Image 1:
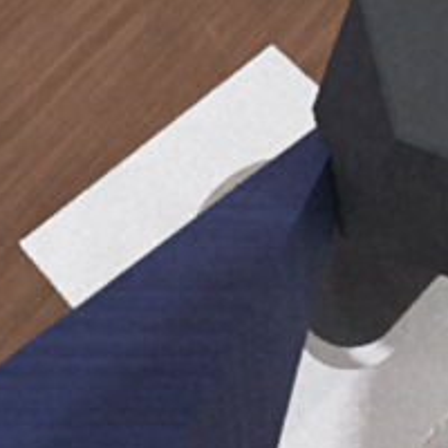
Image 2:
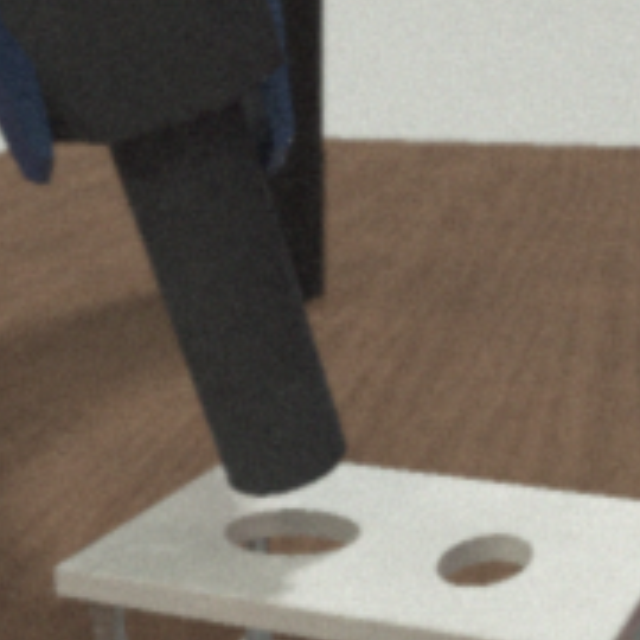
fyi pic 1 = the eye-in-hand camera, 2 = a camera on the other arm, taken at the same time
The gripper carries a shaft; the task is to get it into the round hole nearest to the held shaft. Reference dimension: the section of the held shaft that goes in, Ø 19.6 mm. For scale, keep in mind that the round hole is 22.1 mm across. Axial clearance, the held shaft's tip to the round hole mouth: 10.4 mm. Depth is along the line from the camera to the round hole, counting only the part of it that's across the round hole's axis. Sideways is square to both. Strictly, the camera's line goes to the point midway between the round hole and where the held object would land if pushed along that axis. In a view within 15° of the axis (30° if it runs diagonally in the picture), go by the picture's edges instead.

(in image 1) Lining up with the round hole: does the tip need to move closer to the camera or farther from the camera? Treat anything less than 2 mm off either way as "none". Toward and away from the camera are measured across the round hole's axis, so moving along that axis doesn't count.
none

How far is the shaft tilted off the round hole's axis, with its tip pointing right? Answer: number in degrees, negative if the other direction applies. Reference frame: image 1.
-16.9
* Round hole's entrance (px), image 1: (352, 311)
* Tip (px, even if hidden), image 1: (347, 295)
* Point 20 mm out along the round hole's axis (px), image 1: (339, 277)
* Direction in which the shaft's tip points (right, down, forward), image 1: [-0.29, 0.44, 0.85]
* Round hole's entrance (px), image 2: (292, 531)
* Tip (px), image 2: (289, 468)
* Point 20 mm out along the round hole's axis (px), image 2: (291, 408)
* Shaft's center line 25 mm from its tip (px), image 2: (239, 319)
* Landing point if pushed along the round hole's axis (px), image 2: (289, 531)
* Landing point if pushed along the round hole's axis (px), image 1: (354, 312)
